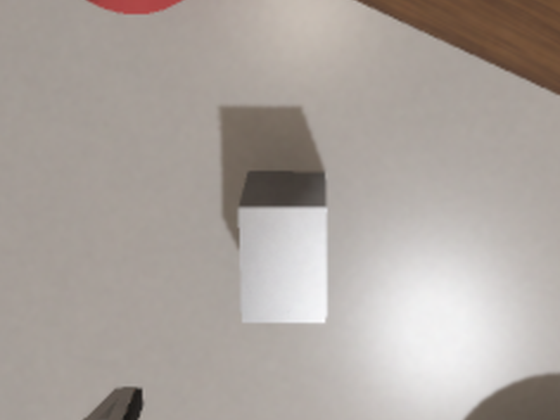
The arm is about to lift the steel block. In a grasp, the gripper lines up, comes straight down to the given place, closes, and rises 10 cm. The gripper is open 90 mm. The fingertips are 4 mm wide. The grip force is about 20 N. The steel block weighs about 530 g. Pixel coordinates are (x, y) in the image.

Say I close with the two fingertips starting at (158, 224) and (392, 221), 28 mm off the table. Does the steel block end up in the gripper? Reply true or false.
true
